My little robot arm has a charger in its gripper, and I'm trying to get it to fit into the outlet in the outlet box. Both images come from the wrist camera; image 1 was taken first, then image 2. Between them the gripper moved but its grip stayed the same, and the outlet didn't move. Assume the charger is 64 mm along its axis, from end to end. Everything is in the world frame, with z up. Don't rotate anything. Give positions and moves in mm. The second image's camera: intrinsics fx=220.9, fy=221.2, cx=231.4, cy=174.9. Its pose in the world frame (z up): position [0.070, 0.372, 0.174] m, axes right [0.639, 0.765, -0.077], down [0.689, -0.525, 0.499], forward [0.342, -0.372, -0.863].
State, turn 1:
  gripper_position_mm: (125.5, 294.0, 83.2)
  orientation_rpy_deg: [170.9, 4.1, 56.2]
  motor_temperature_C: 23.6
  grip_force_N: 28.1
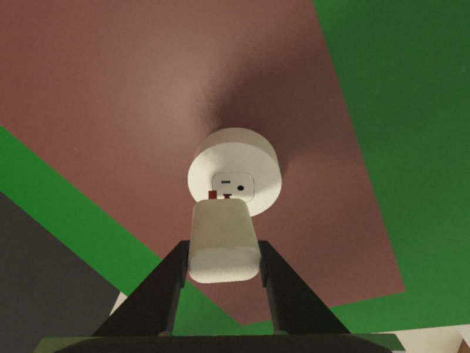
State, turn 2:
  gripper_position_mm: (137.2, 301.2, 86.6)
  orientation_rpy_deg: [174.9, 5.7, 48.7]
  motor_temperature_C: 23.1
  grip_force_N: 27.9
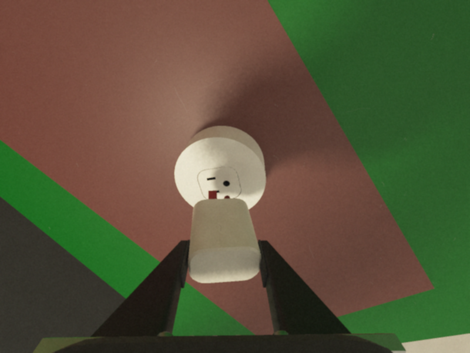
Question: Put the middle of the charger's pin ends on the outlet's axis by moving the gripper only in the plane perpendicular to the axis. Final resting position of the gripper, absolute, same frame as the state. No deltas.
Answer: (132.7, 303.2, 86.6)
